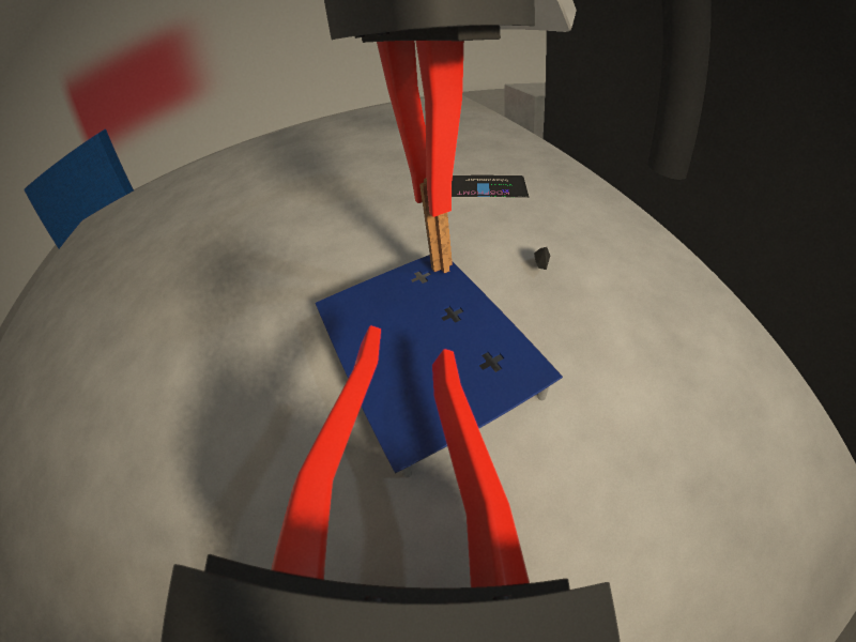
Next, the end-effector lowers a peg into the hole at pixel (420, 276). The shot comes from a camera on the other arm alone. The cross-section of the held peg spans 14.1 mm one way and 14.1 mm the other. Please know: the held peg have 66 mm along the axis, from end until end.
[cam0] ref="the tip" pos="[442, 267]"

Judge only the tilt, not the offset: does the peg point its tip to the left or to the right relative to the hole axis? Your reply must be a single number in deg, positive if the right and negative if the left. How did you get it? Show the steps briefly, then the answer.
Tip at [442, 267]
30 mm back along its center line: [438, 231]
If it were straight, that would be at [438, 231]
The difference has a component of 0.9 px to the left
At about 1.56 px/mm, that's 0.9 / 1.56 = 0.6 mm
Its top leans asin(0.6 / 30) = 1° that way, so its tip points to the right
=> +1

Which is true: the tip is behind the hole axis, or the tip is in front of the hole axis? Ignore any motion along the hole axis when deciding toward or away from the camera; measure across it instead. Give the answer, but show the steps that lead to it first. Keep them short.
Tip at [442, 267], hole at [420, 276]
Gap along the axis ≈ 1.3 mm
Pushed straight in, it lands at [442, 269]
Its miss has a component of 4.8 px away from the viewer
Scale that way ≈ 0.93 px/mm
Offset = 4.8 / 0.93 = 5.2 mm
=> Behind

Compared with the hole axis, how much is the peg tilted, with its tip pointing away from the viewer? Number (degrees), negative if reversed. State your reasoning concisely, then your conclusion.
If it were straight, the peg would be seen about 51° from end-on
It's seen about 51° from end-on
Its top leans 51 - 51 = 0°
=> 0

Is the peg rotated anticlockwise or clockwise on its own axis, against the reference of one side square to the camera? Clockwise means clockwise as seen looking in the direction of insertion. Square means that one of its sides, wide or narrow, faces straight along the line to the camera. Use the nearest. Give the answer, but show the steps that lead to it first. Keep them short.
Across its tip, its midline runs from [434, 270] to [449, 264]
Square to the camera, that would run from [433, 268] to [451, 266]
So it's rolled about 25° anticlockwise
=> Anticlockwise

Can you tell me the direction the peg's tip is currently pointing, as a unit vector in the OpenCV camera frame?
[0.11, 0.67, 0.74]

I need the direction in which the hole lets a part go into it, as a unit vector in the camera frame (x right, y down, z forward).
[0.09, 0.67, 0.74]

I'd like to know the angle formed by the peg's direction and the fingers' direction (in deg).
1

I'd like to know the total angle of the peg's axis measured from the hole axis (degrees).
1
